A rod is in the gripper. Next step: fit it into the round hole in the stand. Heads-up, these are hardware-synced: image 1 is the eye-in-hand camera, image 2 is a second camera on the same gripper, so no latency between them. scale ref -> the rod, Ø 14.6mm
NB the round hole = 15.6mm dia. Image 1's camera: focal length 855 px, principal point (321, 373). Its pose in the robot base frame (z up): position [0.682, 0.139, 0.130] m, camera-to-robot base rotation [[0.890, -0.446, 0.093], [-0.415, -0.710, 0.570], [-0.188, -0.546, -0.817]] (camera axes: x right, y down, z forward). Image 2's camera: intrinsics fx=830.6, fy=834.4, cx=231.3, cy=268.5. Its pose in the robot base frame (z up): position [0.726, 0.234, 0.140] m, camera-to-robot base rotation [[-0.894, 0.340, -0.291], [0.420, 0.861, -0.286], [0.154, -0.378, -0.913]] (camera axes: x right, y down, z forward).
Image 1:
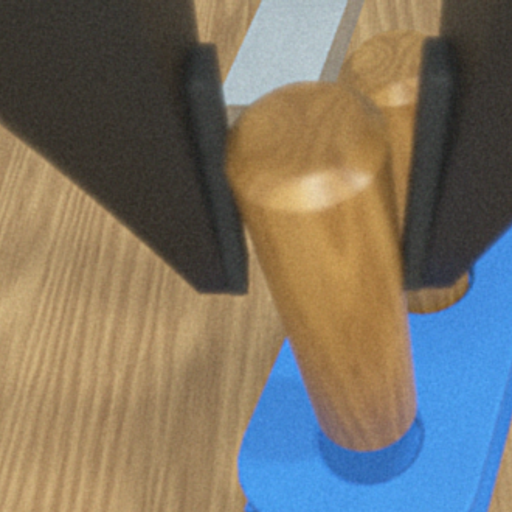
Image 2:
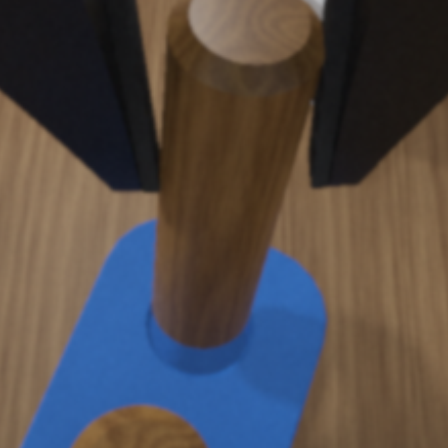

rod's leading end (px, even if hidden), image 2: (200, 308)
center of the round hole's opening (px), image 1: (368, 434)
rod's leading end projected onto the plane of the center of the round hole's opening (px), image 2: (195, 324)
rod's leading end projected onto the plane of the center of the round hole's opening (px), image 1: (373, 434)
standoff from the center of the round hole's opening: 7.4 mm
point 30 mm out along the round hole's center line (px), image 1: (333, 314)
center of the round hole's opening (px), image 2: (200, 325)

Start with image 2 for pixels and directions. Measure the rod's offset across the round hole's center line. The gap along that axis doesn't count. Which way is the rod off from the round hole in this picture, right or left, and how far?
Left, 0.8 mm

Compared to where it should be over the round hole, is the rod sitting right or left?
left
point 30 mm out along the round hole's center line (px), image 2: (229, 247)

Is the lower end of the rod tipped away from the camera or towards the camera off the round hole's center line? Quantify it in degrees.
towards, 5 deg

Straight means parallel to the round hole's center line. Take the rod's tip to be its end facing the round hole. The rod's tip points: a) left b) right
b

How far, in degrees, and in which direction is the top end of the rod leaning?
5° to the left
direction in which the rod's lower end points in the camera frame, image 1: [0.14, 0.45, 0.88]
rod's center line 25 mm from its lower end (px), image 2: (216, 217)
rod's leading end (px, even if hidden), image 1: (366, 409)
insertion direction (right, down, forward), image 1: [0.19, 0.55, 0.82]
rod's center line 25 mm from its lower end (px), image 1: (346, 321)
